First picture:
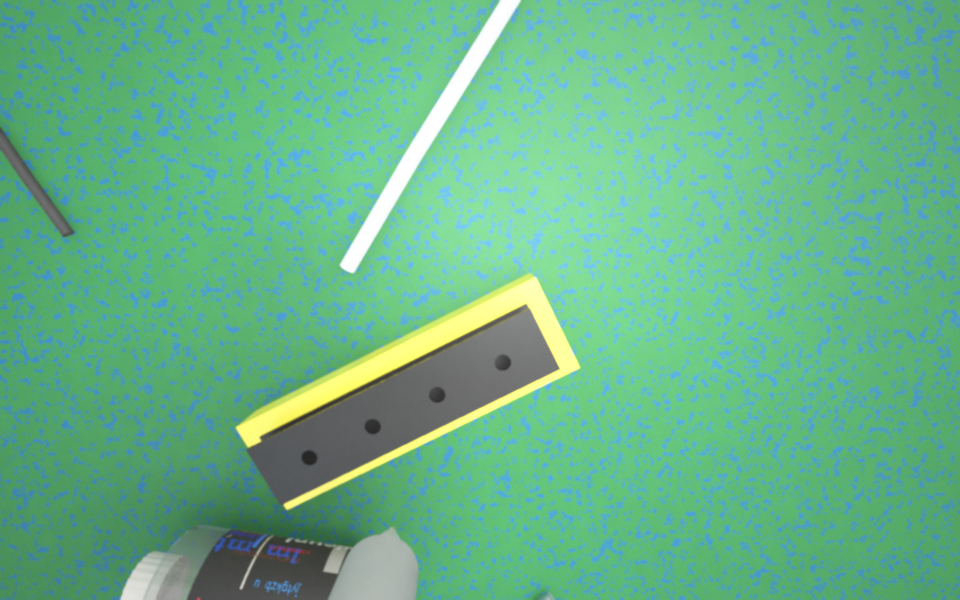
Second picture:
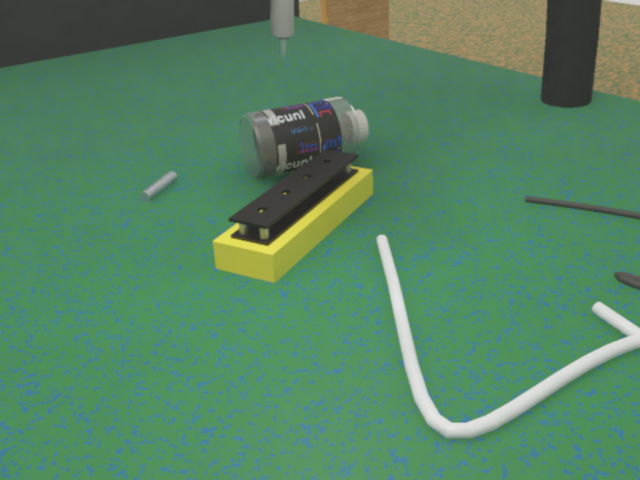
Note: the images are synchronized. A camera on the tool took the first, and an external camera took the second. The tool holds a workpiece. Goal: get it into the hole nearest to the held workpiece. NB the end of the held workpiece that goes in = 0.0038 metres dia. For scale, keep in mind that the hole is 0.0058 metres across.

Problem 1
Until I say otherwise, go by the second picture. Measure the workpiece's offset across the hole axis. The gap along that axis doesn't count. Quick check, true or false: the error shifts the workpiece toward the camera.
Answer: False
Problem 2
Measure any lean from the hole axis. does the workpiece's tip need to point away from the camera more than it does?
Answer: no
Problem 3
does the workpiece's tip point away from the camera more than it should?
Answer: yes
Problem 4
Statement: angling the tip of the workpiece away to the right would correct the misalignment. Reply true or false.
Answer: true
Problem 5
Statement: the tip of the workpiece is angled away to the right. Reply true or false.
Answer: false
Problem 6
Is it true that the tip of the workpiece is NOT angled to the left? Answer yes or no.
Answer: no
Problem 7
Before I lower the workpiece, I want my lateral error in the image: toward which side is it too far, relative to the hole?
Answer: The right.
